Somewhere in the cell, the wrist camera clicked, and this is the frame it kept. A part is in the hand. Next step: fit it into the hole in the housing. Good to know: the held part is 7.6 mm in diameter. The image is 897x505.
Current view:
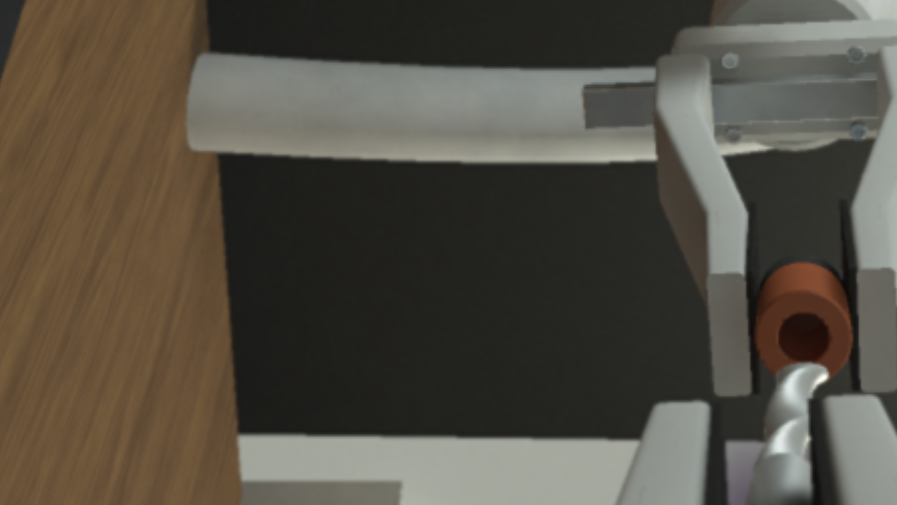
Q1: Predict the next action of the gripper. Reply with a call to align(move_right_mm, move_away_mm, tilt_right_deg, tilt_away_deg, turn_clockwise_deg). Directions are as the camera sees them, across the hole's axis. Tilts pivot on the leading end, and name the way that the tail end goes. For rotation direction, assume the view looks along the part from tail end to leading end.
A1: align(0.4, 2.1, 4, 1, 0)
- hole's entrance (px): (803, 338)
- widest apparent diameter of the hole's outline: 52 px
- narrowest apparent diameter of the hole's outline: 50 px
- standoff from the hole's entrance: 22.8 mm
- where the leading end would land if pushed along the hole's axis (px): (800, 325)
